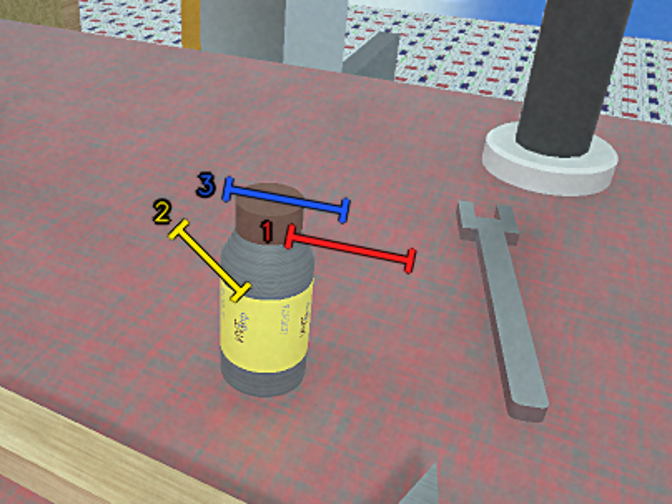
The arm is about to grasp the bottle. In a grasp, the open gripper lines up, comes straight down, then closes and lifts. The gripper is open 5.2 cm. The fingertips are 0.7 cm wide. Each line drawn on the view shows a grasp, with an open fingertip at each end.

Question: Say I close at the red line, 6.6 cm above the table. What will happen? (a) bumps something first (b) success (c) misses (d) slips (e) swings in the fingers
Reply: a
